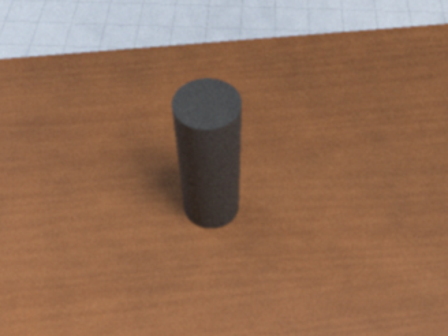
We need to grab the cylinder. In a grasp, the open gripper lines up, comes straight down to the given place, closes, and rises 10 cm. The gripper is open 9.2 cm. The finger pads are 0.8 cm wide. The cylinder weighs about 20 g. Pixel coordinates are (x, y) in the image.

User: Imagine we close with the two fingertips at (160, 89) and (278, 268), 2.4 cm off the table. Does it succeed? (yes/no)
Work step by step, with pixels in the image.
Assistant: Way in: clear.
The fingers overlap it by 3.3 cm from their tips.
Width at the pads: 2.1 cm
Once gripped, the pads press on it head-on.
Weight: about 20 g
Center of mass: (209, 160), 0.1 cm horizontally from the middle of where it's gripped
The pads can hold that.
Answer: yes
